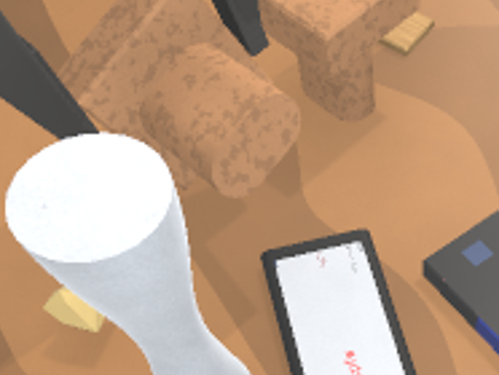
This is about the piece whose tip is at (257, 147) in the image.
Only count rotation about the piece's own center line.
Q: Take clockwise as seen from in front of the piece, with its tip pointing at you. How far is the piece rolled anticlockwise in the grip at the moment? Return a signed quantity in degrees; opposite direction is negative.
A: +14
